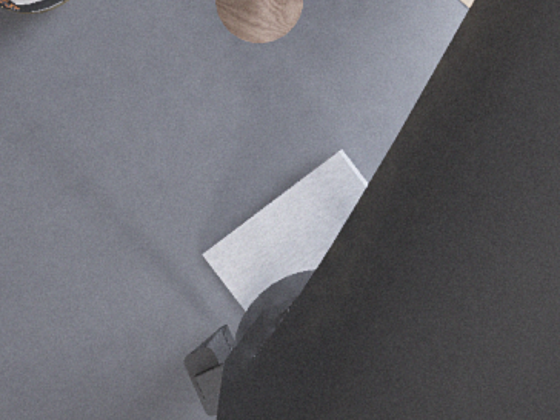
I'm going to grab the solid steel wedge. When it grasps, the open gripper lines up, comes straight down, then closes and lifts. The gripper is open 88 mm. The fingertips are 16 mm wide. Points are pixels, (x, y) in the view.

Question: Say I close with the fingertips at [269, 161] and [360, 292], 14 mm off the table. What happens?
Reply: It's held firmly, and lifts cleanly.
